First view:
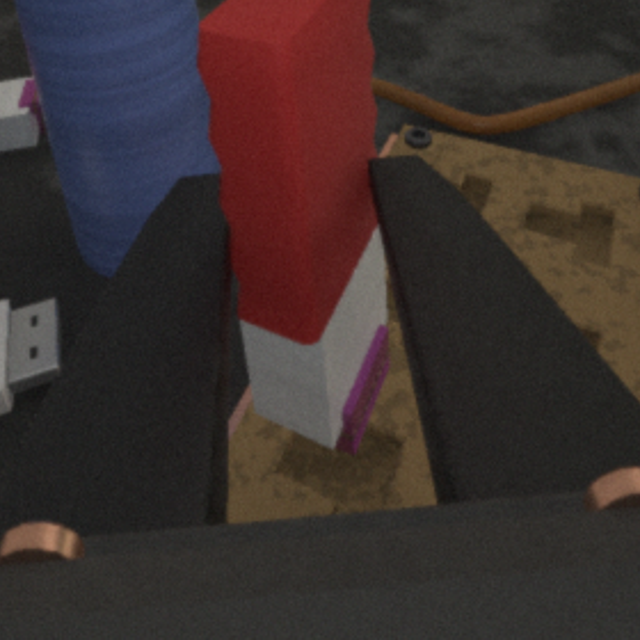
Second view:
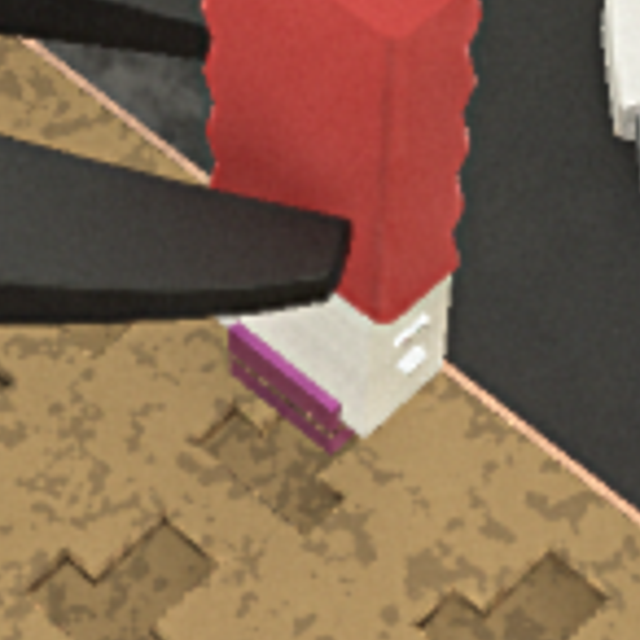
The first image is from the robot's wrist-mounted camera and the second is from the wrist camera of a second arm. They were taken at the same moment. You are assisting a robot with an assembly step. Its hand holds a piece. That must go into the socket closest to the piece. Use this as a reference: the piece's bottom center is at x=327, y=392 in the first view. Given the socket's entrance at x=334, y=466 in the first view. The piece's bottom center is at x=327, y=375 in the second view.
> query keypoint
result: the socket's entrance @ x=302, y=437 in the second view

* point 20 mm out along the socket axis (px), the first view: x=326, y=377
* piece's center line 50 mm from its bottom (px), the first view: x=299, y=115
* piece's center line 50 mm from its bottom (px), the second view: x=336, y=68
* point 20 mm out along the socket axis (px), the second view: x=304, y=334
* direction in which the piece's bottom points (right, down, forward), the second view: [-0.02, 0.61, 0.79]
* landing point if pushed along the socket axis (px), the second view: x=325, y=442
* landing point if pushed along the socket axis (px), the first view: x=332, y=449
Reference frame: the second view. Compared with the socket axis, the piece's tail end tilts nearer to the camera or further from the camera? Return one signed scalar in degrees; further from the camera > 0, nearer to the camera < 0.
0
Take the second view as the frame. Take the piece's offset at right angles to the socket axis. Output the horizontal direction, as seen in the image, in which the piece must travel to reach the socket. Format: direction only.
left
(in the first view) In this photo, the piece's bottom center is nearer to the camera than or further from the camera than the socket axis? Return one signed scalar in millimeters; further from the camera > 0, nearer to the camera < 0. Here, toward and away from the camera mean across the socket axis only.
2.5
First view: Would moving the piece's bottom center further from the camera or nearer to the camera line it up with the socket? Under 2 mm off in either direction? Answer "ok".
nearer
